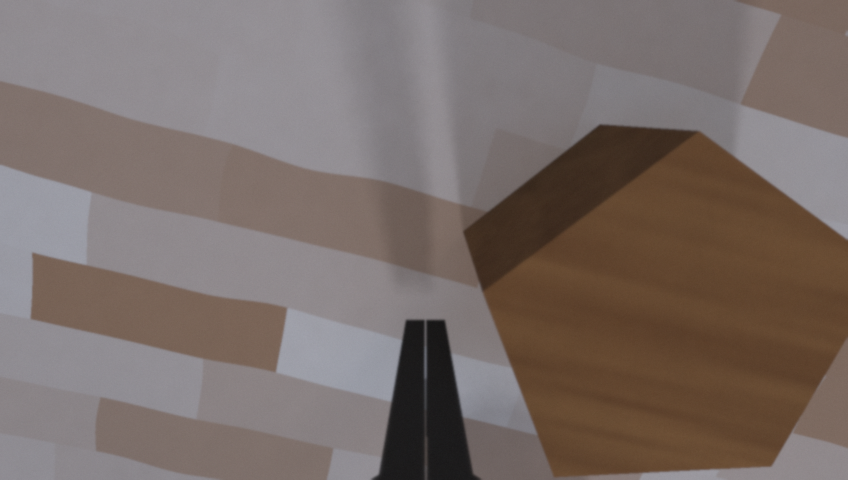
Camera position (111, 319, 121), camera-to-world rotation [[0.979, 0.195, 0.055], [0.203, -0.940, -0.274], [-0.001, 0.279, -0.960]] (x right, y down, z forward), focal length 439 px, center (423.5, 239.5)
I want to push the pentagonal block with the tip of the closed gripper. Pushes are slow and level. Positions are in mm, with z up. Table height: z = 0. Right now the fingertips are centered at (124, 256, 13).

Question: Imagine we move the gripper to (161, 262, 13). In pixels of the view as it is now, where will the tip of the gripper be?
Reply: (558, 361)

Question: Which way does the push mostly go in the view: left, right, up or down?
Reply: right

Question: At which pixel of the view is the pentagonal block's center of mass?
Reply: (626, 294)

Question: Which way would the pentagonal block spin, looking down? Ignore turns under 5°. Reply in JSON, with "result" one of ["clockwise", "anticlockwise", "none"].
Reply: {"result": "anticlockwise"}
